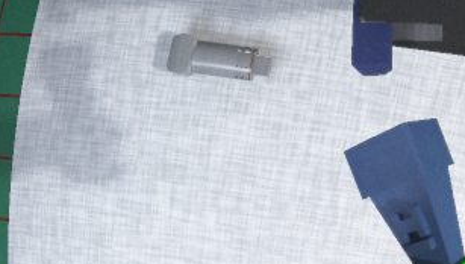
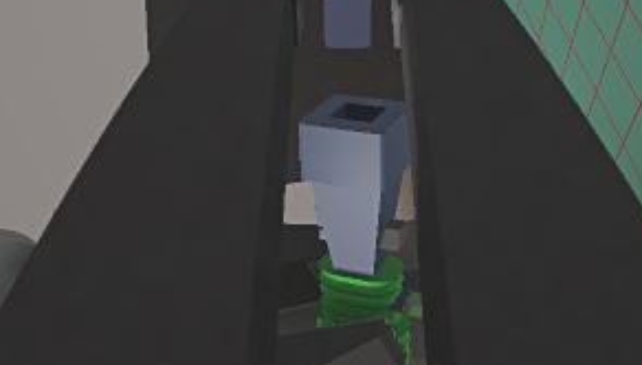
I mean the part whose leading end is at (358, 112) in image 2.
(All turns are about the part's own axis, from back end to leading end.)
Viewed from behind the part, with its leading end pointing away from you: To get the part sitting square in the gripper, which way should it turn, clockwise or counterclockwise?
clockwise

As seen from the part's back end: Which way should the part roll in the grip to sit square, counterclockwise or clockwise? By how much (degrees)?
23 deg clockwise

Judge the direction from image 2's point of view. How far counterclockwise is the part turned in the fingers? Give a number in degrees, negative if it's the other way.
-23
